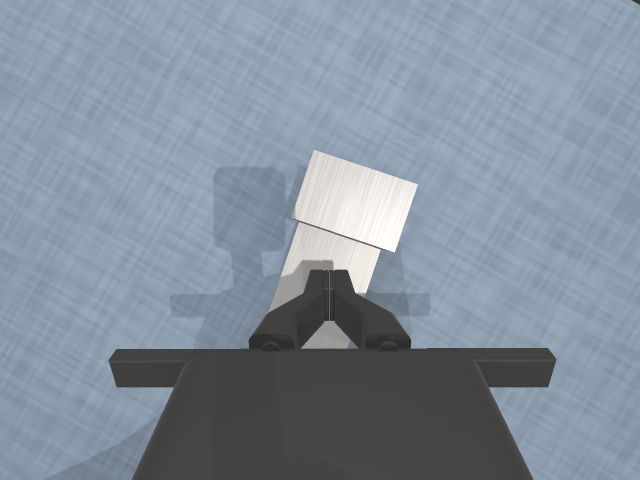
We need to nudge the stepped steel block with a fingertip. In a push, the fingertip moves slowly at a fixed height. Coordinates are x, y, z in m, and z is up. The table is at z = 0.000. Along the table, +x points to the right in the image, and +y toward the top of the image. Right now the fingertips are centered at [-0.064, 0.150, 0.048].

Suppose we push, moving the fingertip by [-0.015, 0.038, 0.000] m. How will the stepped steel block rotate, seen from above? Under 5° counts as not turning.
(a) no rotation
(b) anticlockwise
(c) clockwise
c

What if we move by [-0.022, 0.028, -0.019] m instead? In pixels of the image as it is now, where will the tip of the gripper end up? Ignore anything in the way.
[280, 219]

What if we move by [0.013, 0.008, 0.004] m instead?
[361, 266]

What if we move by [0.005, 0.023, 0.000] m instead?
[342, 228]

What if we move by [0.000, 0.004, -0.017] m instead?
[329, 271]

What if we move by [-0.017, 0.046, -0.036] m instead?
[296, 185]

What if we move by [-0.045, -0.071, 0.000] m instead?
[220, 455]
